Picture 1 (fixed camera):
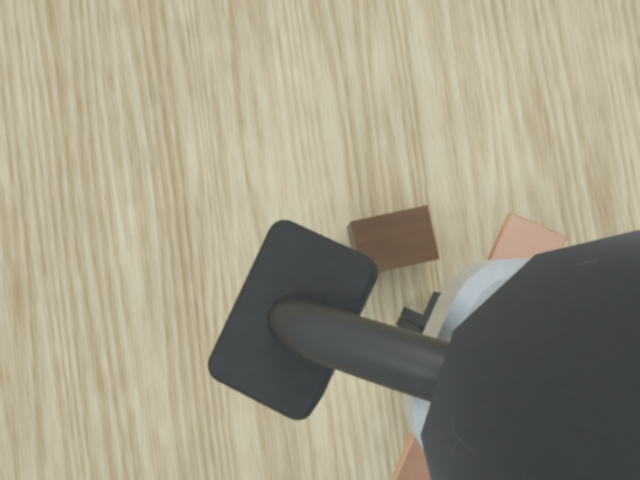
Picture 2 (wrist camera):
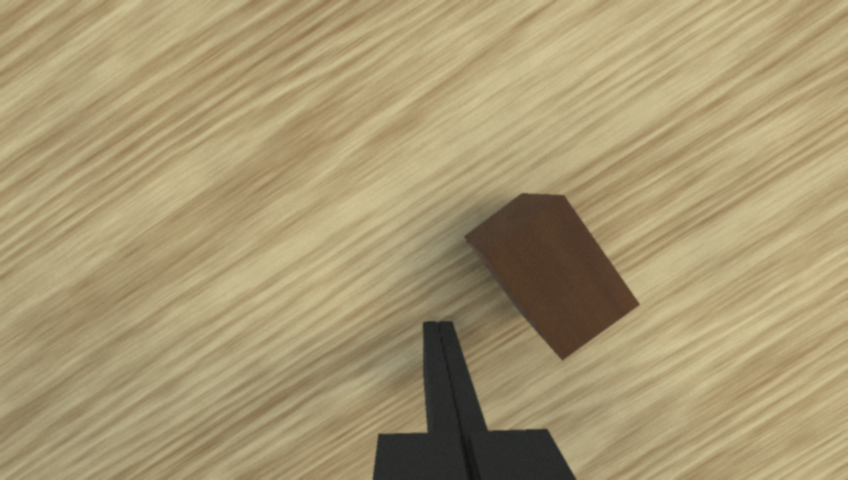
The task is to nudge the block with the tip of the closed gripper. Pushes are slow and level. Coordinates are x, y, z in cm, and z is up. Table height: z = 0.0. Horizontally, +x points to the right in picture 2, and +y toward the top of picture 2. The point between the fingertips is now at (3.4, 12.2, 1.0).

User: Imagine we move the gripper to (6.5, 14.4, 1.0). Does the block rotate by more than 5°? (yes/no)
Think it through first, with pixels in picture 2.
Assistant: The push goes from (437, 349) to (522, 291).
In picture 2, it goes mostly right.
The center of mass is at (539, 265). Projected to the push's height, it's at (529, 260).
The push's line passes below the center of mass.
Pushing right, below the center of mass, turns it counterclockwise.
Answer: yes
